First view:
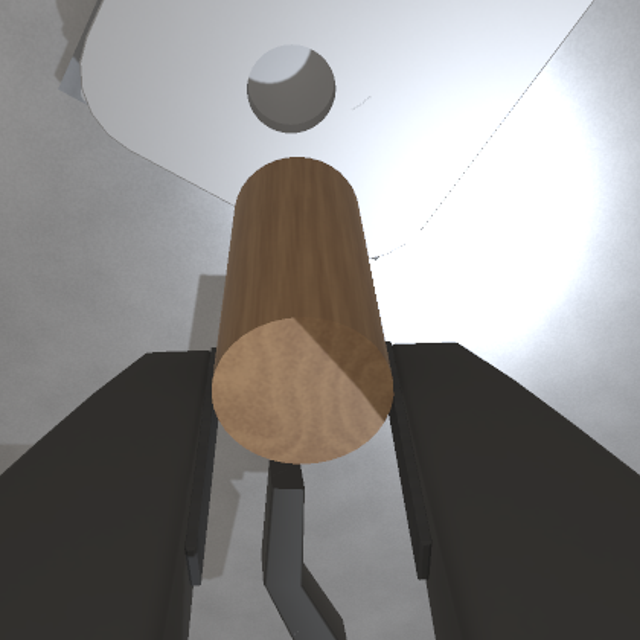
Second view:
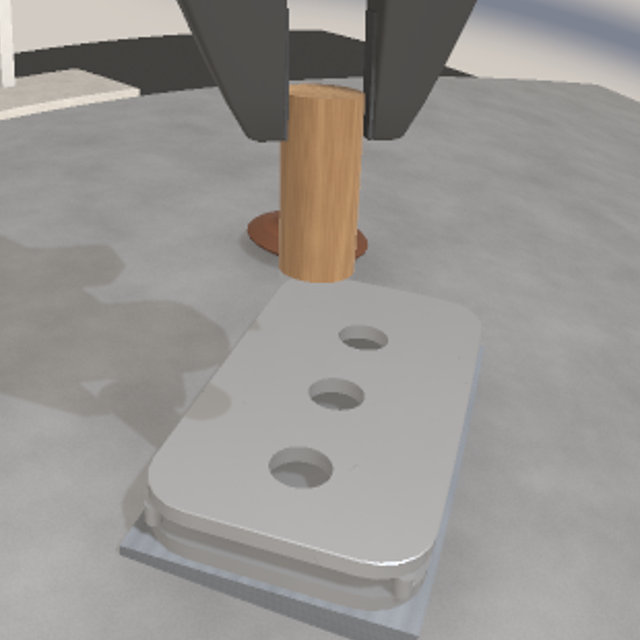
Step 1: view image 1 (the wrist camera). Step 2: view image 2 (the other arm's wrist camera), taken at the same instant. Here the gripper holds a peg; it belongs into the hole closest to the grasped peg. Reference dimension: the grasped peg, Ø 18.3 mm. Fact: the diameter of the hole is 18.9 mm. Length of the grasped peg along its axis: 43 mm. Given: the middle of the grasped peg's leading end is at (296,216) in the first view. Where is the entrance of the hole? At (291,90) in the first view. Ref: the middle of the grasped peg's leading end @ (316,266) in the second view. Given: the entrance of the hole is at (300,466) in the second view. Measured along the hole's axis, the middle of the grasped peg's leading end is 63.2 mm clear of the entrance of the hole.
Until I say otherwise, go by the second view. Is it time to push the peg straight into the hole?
Yes. It's lined up and straight, so guide it straight in.
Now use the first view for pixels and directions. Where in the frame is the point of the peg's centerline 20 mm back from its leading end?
(298,282)
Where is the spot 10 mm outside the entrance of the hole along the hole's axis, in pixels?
(291,104)
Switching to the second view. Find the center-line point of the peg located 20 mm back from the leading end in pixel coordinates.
(319,189)
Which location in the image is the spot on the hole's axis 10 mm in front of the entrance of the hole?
(303,439)
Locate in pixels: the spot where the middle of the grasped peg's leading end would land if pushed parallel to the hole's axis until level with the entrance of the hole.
(301,467)
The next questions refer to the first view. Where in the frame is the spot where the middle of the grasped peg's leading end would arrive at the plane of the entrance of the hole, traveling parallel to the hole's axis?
(292,91)
